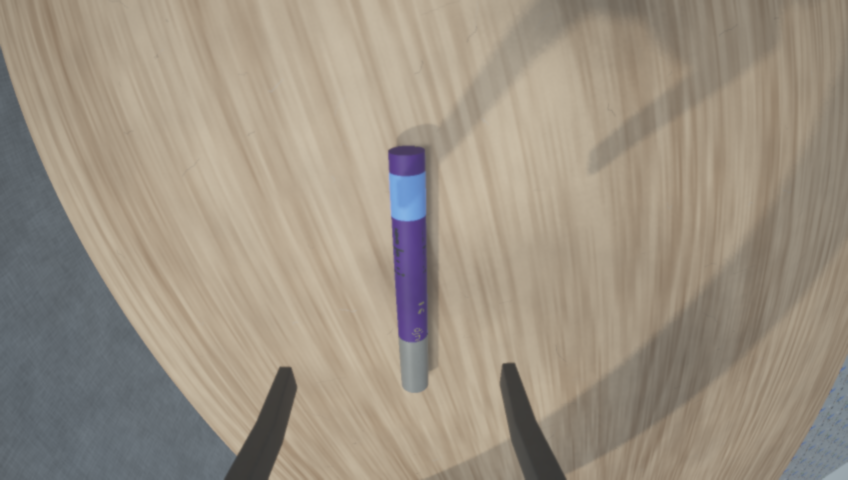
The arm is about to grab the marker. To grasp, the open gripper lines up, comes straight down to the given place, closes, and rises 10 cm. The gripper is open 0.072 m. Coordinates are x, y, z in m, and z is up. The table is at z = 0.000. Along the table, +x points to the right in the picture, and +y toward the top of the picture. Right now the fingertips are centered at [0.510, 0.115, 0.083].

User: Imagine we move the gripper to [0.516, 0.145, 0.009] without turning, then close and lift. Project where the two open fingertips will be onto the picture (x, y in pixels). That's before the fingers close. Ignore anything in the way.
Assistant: [333, 212] and [491, 207]

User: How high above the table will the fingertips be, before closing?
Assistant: 0.009 m

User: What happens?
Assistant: It's held firmly, and lifts cleanly.
